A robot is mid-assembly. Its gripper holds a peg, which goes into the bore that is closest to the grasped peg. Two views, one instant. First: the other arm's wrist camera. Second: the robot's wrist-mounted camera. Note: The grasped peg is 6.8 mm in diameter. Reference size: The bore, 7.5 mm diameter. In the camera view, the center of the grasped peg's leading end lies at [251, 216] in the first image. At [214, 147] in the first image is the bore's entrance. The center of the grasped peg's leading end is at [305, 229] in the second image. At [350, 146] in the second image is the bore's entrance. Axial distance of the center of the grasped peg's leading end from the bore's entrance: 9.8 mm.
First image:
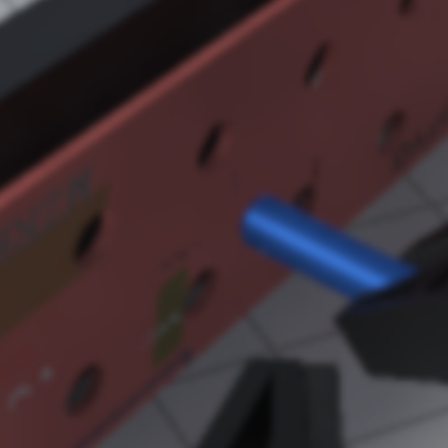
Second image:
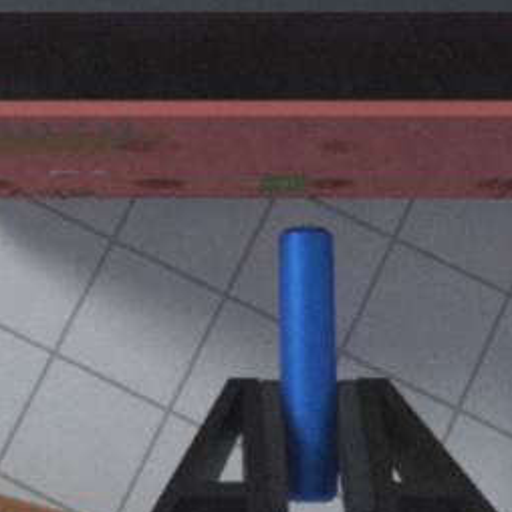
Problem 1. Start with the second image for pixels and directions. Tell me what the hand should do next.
Move the peg 5.6 mm to the right and 2.1 mm nearer to the camera. Then slide it straight in.
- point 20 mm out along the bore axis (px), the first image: [347, 213]
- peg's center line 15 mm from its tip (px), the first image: [354, 269]
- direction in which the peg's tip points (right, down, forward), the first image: [-0.81, -0.38, 0.44]
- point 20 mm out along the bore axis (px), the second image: [354, 311]
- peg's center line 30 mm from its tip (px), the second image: [309, 481]
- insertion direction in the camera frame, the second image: [0.00, -0.98, 0.18]
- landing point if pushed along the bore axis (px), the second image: [304, 151]
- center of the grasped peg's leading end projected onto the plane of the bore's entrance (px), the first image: [187, 183]
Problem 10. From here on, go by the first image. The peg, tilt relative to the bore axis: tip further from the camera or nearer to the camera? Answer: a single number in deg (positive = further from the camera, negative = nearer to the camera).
0
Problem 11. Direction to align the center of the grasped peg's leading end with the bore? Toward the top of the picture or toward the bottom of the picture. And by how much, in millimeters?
up, 5.6 mm
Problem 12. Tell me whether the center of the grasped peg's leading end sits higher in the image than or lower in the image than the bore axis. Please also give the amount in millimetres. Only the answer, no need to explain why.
lower, 5.6 mm
